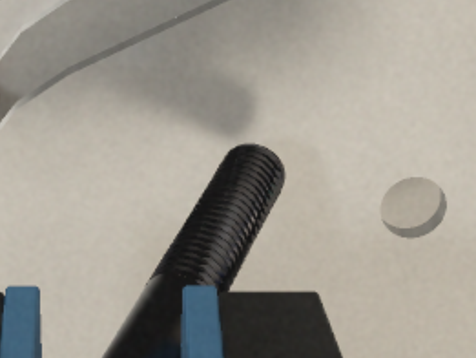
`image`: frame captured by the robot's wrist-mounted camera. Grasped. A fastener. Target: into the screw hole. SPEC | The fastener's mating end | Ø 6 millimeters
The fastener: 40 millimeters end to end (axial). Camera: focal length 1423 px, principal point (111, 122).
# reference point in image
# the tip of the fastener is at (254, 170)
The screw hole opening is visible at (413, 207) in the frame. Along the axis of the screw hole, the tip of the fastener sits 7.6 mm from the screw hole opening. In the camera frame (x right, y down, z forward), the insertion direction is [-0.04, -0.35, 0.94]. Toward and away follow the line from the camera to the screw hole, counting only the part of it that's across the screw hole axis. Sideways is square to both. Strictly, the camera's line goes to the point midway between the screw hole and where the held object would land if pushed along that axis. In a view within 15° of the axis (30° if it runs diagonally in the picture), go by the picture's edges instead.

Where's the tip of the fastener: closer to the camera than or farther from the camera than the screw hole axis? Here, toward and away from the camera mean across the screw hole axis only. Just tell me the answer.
closer
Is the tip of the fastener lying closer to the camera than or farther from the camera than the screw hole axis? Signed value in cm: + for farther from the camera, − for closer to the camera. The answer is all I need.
-1.39
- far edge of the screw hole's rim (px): (425, 234)
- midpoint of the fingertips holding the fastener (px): (111, 343)
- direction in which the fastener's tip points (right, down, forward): [0.36, -0.46, 0.81]
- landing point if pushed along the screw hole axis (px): (244, 139)
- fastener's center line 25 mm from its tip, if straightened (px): (300, 301)
